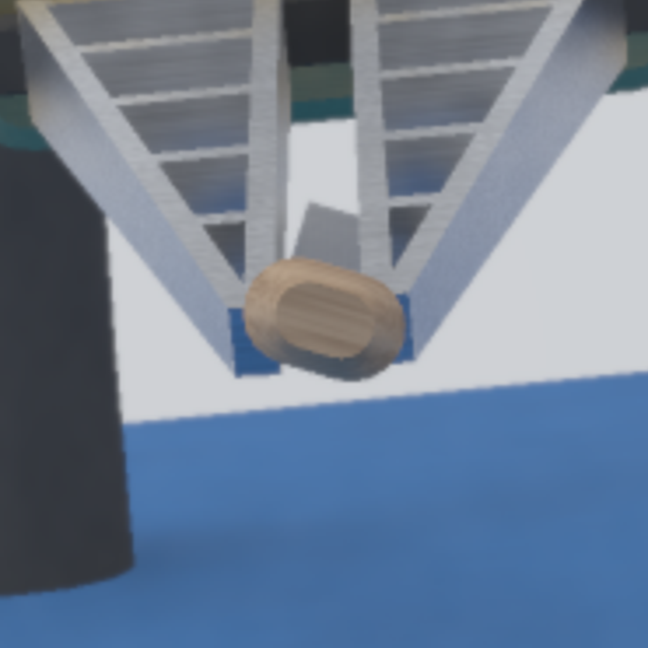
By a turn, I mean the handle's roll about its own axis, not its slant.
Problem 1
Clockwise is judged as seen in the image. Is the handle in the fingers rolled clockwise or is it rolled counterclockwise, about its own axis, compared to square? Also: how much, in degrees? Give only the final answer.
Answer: 22° clockwise
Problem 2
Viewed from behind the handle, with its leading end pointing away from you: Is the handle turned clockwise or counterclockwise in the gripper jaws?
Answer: Counterclockwise
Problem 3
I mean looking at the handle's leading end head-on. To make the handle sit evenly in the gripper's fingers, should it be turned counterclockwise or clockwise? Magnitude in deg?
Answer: 22° counterclockwise
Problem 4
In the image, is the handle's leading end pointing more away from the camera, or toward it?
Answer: Toward
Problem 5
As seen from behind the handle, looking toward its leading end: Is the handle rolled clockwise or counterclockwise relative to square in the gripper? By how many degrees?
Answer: 22° counterclockwise
